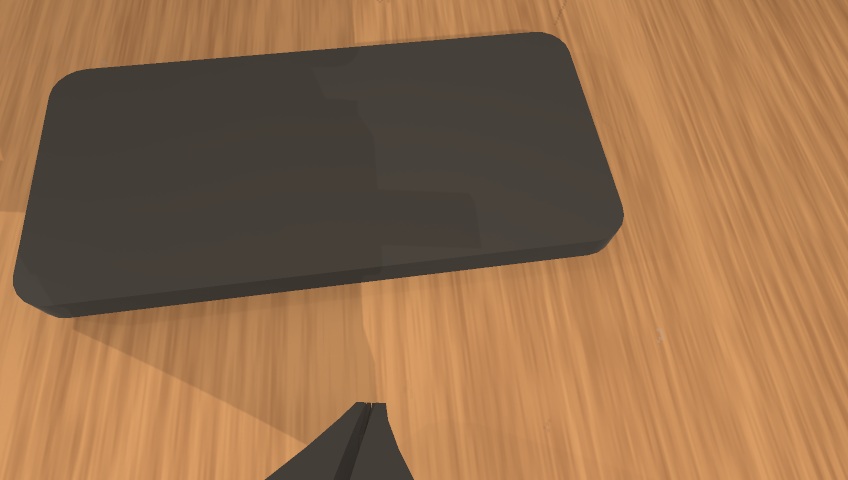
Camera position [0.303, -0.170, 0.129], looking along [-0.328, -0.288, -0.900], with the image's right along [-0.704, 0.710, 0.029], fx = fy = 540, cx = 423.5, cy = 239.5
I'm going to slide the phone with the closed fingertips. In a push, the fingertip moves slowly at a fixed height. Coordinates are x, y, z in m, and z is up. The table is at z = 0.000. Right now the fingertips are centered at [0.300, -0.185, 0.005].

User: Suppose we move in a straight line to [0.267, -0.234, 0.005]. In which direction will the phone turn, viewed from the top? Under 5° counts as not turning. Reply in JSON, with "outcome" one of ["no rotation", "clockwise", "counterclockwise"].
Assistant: {"outcome": "no rotation"}

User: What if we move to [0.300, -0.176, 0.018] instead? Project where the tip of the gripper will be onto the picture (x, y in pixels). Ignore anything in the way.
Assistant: [395, 461]
